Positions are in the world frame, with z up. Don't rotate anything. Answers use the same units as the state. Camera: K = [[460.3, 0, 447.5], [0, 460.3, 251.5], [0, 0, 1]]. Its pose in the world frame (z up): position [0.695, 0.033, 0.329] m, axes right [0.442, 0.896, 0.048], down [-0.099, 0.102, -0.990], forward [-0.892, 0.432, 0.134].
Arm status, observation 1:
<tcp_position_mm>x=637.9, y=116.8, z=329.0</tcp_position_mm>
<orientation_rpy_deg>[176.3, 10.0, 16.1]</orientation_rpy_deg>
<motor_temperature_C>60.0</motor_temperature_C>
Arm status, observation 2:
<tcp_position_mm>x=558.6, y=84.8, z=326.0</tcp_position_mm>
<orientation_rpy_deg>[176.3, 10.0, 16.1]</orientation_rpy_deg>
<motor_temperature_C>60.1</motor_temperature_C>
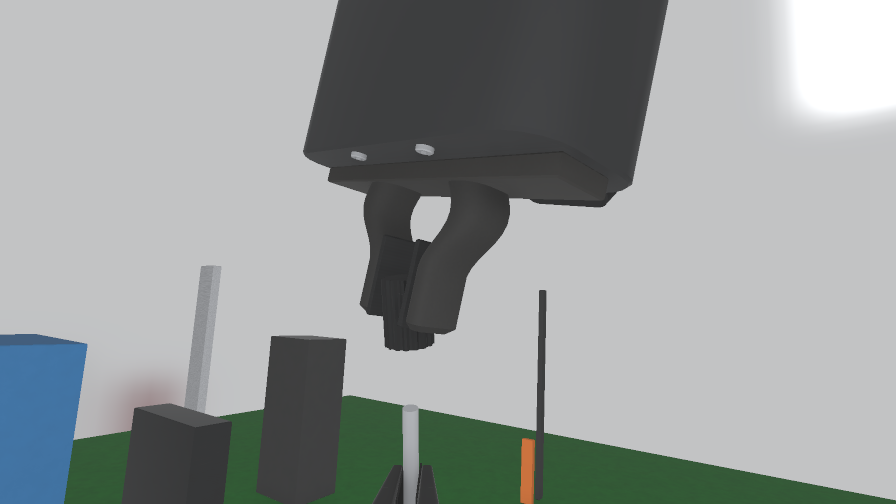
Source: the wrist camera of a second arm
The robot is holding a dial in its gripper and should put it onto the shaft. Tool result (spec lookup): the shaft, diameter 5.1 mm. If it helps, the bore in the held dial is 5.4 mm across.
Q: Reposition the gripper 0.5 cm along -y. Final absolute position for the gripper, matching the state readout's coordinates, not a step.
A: x=558.6, y=79.8, z=326.0

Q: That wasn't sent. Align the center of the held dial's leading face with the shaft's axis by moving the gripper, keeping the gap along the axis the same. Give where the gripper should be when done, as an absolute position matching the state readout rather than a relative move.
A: x=558.6, y=84.8, z=326.0
